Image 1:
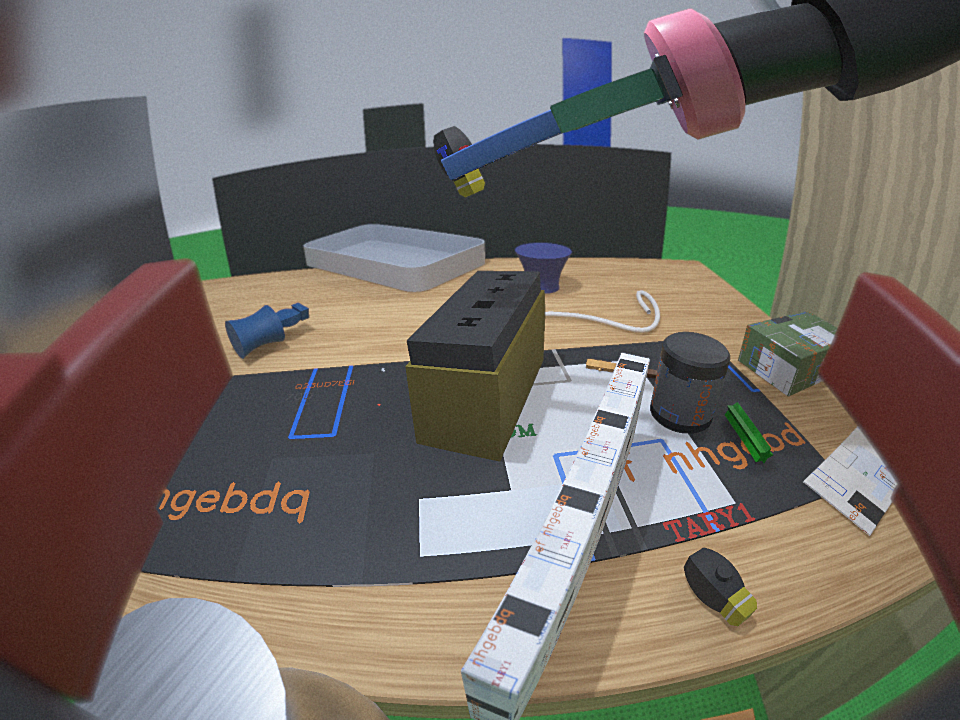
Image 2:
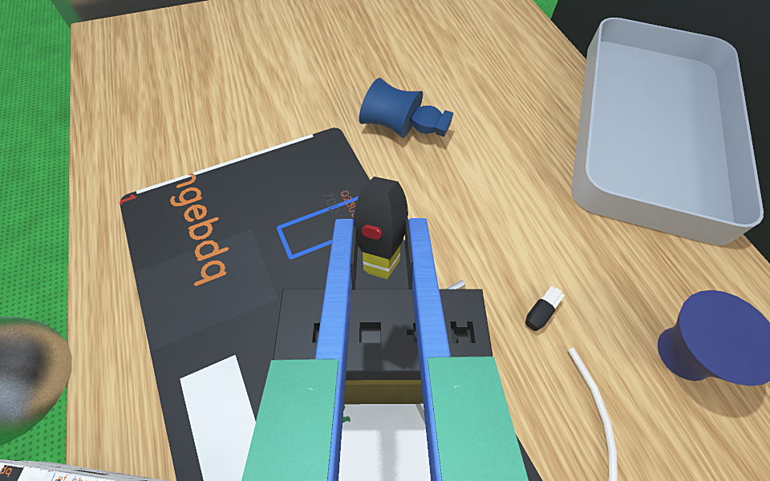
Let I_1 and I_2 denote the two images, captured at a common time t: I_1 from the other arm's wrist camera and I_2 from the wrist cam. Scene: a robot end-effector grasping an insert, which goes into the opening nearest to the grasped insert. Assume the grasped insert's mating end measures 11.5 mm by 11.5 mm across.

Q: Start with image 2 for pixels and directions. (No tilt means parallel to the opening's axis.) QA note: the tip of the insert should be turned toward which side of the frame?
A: Left
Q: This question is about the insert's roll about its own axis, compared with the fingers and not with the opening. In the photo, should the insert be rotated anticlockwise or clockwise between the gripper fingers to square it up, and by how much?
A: It should be rotated 26° anticlockwise between the fingers.
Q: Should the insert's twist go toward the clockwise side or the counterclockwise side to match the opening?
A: counterclockwise
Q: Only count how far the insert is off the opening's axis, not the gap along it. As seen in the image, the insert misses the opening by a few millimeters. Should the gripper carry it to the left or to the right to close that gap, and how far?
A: To the left, 5.4 mm
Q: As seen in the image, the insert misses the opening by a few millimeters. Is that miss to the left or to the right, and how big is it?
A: To the right, 5.4 mm
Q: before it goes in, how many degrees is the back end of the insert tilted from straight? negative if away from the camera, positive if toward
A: -20°
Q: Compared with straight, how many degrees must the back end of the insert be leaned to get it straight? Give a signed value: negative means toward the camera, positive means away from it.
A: -20°
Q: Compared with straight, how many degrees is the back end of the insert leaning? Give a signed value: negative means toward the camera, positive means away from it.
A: +20°
